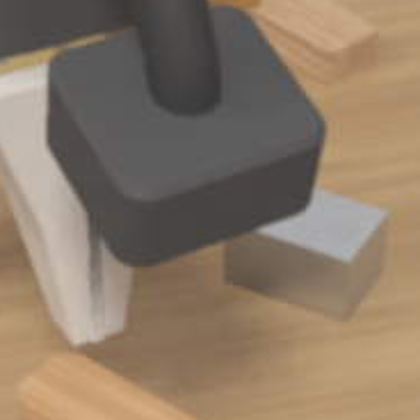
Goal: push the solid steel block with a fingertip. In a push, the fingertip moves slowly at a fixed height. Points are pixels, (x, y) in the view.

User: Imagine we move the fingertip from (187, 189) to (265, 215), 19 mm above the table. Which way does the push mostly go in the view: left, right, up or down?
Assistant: right

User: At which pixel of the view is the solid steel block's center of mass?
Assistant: (305, 247)

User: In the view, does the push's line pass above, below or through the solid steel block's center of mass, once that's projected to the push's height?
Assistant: Through it

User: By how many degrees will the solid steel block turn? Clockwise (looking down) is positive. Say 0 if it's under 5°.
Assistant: 0
